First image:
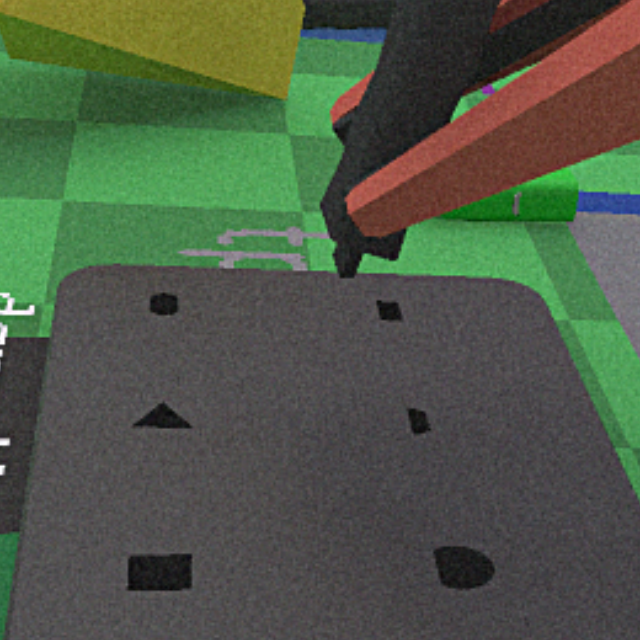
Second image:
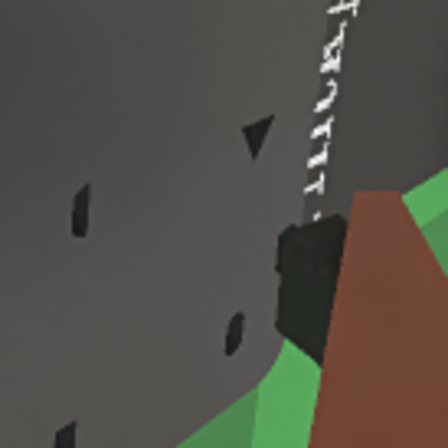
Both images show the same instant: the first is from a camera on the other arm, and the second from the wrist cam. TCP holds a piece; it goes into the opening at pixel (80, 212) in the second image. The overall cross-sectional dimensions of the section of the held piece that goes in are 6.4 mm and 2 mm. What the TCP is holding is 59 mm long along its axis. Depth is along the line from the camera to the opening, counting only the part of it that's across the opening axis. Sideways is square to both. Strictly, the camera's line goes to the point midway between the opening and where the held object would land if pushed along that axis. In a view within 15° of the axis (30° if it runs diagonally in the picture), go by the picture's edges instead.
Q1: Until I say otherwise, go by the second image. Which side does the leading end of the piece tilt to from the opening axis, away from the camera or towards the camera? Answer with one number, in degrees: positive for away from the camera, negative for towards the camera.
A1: +12
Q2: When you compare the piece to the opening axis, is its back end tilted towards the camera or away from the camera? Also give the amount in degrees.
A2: towards, 12°
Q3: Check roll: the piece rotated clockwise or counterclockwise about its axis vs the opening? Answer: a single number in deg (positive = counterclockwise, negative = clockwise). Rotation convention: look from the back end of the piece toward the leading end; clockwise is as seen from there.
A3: +2
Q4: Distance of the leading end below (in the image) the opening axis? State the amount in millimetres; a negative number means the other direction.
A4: -7.1
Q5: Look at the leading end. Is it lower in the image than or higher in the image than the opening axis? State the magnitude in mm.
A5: higher, 7.1 mm
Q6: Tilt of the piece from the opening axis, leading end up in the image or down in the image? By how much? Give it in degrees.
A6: up, 10°
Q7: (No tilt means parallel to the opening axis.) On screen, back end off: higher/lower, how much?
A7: Lower, 10°
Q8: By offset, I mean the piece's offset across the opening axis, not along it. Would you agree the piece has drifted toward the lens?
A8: No
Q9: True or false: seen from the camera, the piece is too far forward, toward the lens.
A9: False
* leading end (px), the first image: (343, 268)
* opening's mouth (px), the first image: (418, 421)
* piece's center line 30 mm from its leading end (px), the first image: (436, 33)
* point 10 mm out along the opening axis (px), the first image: (426, 351)
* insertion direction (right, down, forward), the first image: [-0.14, 0.87, 0.47]
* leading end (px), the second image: (283, 250)
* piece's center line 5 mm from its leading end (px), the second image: (310, 274)
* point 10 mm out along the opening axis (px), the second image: (141, 249)
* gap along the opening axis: 20.9 mm
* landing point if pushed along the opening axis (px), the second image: (151, 179)
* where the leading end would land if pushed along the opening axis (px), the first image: (331, 421)
